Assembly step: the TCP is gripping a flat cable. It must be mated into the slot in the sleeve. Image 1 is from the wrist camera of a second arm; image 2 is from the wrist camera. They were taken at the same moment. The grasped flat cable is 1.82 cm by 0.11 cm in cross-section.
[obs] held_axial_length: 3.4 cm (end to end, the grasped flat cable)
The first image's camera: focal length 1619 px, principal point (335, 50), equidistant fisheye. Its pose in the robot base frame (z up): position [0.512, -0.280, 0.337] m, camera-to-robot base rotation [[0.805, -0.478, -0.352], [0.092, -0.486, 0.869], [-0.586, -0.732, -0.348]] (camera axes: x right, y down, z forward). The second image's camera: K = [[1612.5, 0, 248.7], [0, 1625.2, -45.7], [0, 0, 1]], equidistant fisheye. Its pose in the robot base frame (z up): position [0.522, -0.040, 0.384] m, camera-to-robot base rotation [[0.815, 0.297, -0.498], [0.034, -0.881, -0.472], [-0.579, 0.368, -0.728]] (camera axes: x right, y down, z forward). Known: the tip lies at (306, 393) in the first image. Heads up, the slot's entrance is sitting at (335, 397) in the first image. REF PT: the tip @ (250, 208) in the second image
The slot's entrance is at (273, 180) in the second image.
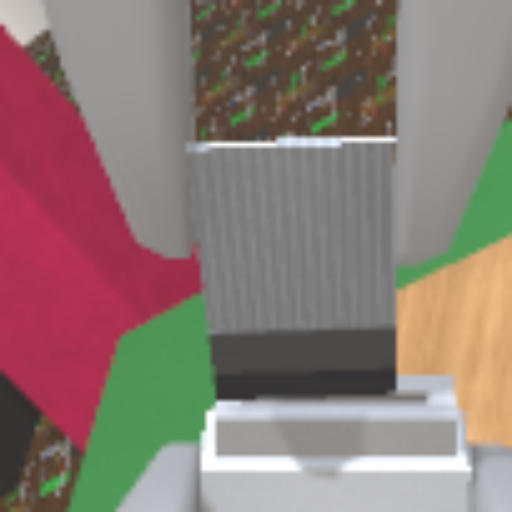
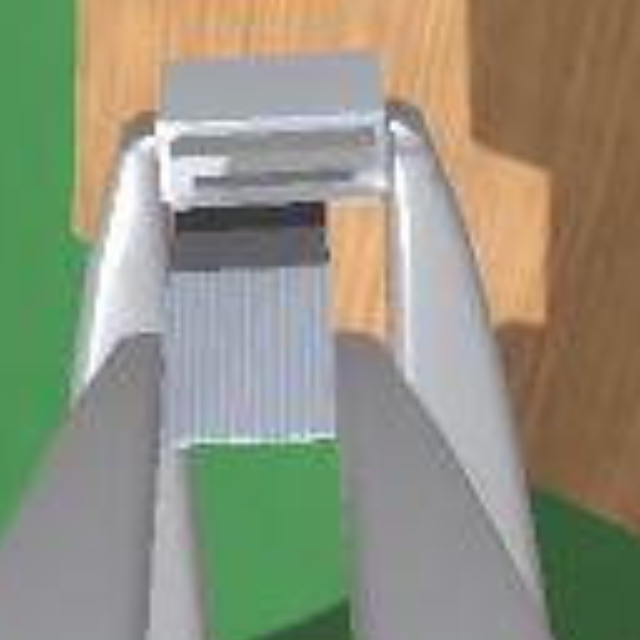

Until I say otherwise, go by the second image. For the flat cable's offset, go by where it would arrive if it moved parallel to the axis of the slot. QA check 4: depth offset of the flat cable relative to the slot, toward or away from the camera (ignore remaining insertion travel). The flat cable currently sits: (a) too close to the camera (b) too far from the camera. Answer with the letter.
b

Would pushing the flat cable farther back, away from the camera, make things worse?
Yes

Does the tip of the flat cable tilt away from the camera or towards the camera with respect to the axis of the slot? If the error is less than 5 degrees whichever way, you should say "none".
towards

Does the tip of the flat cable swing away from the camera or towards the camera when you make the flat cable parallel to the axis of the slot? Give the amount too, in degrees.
15 degrees away

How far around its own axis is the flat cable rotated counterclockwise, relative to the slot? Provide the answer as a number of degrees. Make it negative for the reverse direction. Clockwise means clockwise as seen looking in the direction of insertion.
1

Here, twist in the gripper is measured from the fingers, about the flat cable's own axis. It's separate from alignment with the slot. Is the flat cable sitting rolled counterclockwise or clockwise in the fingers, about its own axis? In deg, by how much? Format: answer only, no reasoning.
4 degrees counterclockwise
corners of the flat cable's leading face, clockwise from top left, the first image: (216, 392), (395, 385), (396, 393), (216, 400)
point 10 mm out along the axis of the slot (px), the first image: (335, 315)
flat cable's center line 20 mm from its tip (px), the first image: (297, 254)
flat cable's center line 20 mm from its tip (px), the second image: (248, 339)
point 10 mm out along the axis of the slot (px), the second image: (275, 225)
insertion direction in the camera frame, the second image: [-0.01, -0.38, 0.93]
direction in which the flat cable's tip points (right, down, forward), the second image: [0.01, -0.60, 0.80]
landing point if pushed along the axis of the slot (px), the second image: (249, 199)
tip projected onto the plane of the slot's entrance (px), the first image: (306, 410)

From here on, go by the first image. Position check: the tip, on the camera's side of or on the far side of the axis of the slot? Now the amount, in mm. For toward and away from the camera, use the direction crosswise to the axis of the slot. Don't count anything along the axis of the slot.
2.3 mm to the camera's side

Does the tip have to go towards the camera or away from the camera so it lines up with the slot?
away
